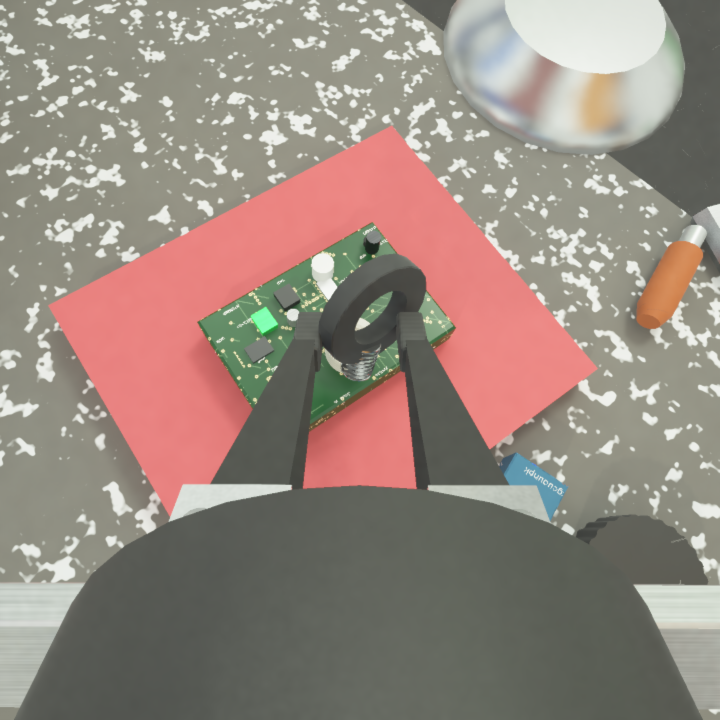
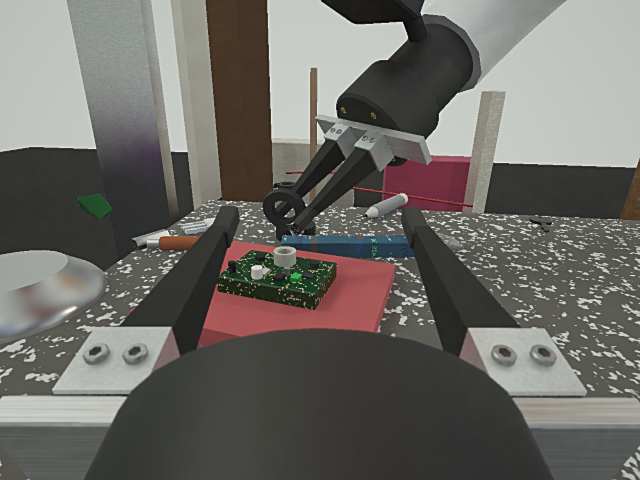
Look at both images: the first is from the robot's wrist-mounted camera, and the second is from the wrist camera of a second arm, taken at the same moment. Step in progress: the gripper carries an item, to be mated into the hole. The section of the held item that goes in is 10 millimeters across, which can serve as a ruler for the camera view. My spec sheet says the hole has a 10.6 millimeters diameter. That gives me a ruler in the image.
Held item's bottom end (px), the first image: [356, 369]
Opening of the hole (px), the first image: [351, 340]
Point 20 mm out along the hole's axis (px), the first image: [355, 316]
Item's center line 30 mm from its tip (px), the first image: [380, 291]
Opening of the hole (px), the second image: [284, 250]
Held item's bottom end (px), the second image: [298, 233]
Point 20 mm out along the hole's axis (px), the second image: [284, 226]
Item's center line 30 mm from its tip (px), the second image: [280, 201]
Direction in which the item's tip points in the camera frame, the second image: [0.43, 0.78, 0.46]
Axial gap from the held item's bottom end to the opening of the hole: 10.7 mm
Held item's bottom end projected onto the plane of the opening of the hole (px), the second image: [298, 246]
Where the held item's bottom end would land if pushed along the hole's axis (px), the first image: [353, 380]
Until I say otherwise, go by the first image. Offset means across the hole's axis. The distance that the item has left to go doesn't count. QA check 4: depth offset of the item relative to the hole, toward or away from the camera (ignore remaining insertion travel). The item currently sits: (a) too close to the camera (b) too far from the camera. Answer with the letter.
a
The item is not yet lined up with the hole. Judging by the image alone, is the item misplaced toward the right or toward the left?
Toward the right
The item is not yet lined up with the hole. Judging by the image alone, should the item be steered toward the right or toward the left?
Toward the left
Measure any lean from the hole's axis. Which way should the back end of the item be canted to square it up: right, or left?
It should be canted left.
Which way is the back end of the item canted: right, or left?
It's canted right.
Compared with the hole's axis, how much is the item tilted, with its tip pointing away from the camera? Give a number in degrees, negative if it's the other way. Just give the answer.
-27
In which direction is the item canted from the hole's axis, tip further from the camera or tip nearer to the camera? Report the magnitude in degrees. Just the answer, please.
Nearer, 27°
